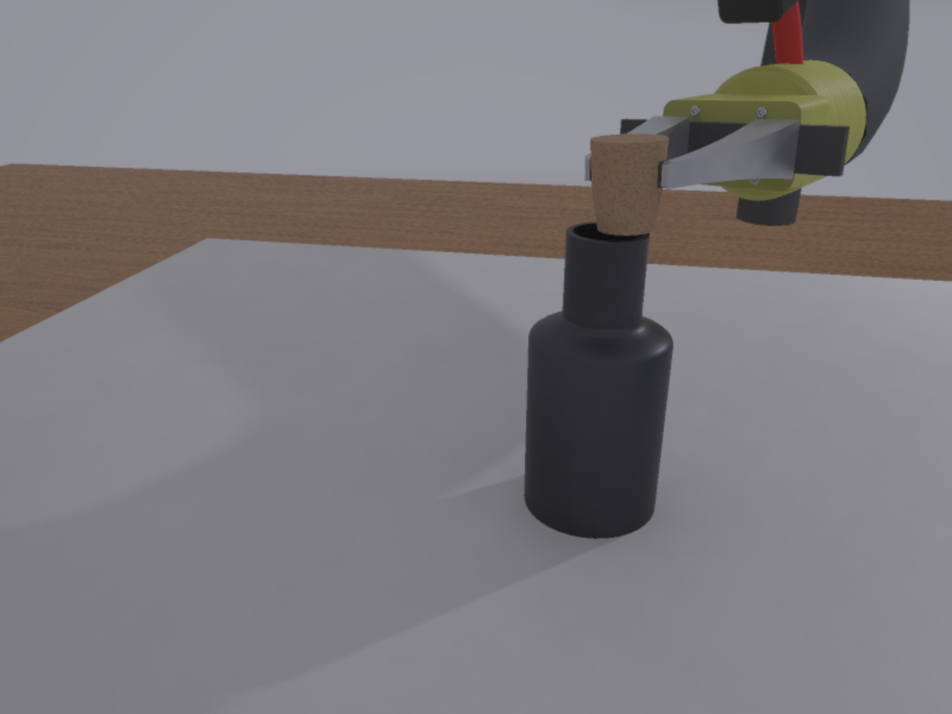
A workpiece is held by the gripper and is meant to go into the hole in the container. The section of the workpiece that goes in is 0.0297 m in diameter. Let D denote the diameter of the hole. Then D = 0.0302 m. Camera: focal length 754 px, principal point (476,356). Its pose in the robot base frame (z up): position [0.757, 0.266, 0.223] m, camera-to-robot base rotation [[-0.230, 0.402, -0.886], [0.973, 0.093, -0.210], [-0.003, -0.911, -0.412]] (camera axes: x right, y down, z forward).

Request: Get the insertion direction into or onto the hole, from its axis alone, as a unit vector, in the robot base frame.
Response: [0.00, 0.00, -1.00]

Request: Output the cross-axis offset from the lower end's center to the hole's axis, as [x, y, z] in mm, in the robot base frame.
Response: [-0.6, -7.6, 0.0]

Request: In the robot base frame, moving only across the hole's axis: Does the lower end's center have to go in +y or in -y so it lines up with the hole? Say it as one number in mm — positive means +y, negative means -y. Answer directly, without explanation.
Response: -7.6

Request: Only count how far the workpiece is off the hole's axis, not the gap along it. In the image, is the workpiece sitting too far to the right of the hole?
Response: Yes

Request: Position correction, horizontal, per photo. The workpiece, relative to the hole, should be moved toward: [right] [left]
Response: Left

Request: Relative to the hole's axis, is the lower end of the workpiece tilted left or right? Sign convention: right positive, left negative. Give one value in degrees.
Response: 2

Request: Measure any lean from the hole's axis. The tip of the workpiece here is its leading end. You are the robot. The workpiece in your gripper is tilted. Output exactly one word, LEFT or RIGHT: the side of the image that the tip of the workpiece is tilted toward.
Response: RIGHT

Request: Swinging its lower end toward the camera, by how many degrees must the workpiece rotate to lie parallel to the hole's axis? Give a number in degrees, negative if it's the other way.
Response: -1
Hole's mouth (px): (607,231)
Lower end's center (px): (625,228)
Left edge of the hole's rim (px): (572,229)
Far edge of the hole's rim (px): (608,222)
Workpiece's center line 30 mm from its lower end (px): (628,156)
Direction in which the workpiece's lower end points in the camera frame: [0.04, 0.92, 0.38]
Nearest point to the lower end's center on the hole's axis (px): (607,227)
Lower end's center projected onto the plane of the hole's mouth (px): (625,232)
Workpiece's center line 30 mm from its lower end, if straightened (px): (631,157)
